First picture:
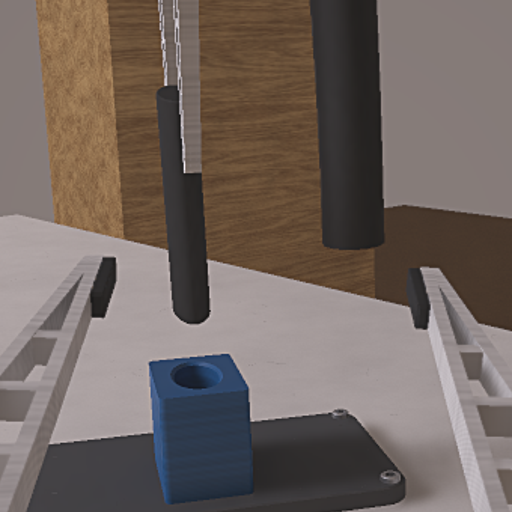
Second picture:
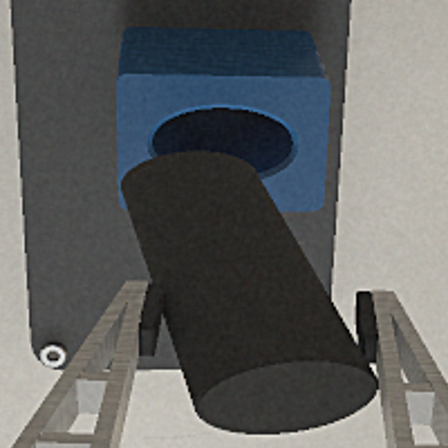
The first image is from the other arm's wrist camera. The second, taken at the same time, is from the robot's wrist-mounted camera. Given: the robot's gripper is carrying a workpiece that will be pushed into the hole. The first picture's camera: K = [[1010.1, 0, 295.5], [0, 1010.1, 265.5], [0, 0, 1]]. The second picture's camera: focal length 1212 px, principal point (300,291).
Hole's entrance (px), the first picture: (196,374)
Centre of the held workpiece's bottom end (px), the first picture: (191,309)
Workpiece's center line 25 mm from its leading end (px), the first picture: (186,238)
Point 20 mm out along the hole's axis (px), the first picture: (192,315)
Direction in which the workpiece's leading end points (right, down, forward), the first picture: [0.03, 0.93, 0.37]
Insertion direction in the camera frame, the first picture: [0.04, 0.98, 0.20]
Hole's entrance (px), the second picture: (223,145)
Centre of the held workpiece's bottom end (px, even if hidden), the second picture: (189,181)
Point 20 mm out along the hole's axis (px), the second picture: (227,183)
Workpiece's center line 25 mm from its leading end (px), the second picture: (217,241)
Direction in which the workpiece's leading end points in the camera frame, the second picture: [-0.26, -0.47, 0.84]
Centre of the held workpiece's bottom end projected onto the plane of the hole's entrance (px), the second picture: (188,142)
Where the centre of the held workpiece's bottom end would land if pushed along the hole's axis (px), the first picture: (195,368)

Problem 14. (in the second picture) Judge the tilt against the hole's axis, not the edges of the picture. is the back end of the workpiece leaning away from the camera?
yes

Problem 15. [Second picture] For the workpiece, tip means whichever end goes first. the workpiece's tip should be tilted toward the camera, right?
no

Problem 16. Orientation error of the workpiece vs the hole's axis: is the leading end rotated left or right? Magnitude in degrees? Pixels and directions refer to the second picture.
10° left

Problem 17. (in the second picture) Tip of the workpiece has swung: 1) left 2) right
1

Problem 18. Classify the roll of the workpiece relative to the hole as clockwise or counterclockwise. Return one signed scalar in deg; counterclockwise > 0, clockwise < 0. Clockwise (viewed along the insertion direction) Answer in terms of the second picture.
0

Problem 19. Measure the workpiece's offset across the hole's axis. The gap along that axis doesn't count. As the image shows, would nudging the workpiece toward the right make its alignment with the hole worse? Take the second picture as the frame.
No

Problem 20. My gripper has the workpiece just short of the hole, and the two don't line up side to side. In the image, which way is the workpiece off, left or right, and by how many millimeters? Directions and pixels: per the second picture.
Left, 6.8 mm

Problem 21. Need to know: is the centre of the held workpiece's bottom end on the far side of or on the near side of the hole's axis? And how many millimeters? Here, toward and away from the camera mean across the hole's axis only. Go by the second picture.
1.0 mm to the near side

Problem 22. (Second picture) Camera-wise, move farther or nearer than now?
Farther
